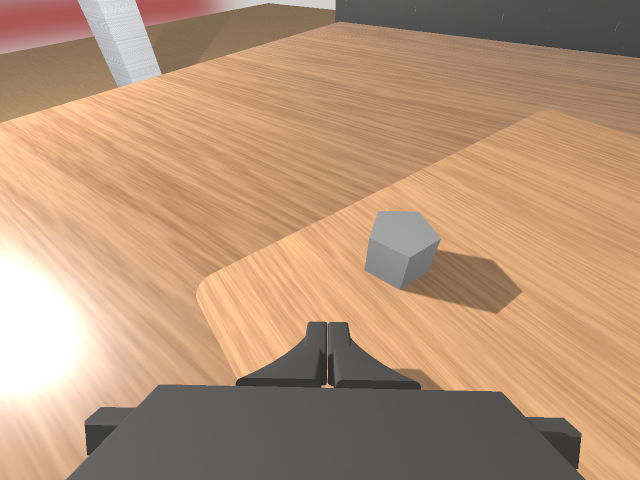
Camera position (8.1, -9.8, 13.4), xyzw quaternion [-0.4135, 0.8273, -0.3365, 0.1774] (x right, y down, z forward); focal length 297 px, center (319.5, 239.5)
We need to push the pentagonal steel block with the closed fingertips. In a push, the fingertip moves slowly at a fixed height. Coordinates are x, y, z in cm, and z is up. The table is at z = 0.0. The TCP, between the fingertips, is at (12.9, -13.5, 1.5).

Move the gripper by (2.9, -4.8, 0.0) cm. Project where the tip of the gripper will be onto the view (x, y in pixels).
(365, 245)

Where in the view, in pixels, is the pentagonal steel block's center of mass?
(398, 247)

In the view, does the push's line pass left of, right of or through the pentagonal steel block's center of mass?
Left of it

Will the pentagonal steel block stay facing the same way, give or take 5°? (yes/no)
no

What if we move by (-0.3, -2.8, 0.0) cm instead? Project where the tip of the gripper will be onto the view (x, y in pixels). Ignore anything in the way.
(380, 304)
